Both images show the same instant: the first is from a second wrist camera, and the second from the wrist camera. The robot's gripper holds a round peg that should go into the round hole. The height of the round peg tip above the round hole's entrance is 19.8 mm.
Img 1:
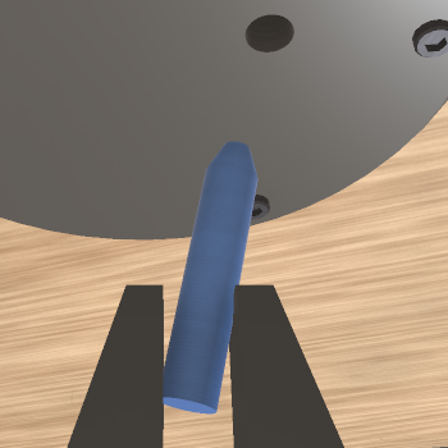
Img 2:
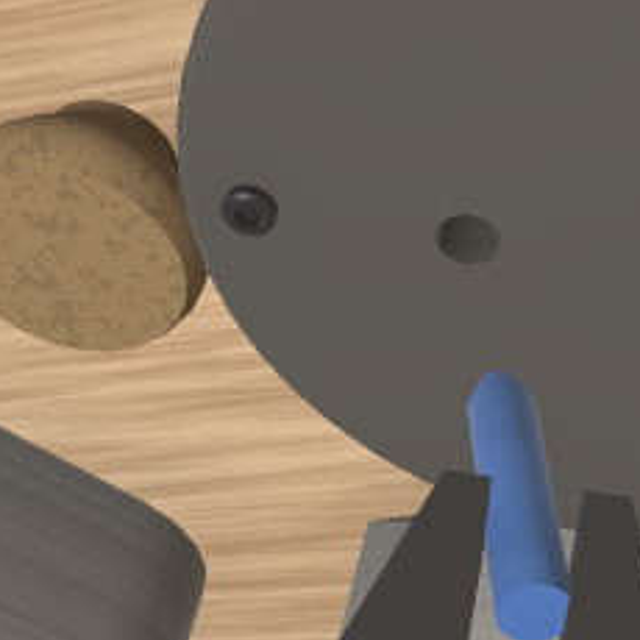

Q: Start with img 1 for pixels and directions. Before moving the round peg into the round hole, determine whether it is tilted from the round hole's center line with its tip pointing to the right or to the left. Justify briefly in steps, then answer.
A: Tip at (236,148)
30 mm back along its center line: (188,396)
If it were straight, that would be at (254,385)
The difference has a component of 70.5 px to the left
At about 9.95 px/mm, that's 70.5 / 9.95 = 7.1 mm
Its tail end leans asin(7.1 / 30) = 14° that way, so its tip points to the right
Final answer: right

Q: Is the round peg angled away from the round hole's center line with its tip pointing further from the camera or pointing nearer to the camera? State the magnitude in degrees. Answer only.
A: nearer, 10°

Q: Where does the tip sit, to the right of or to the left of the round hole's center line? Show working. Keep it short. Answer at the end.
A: Tip at (236,148), round hole at (269,33)
Gap along the axis ≈ 19.8 mm
Pushed straight in, it lands at (228,38)
Its miss has a component of 41.2 px to the left
Scale that way ≈ 7.39 px/mm
Offset = 41.2 / 7.39 = 5.6 mm
Final answer: left
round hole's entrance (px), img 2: (468,240)
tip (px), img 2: (497,383)
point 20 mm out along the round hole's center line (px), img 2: (438,382)
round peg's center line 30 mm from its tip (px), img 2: (533,605)
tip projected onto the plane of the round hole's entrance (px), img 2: (522,242)

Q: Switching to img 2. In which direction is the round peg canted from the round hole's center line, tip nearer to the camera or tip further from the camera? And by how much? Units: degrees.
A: further, 12°
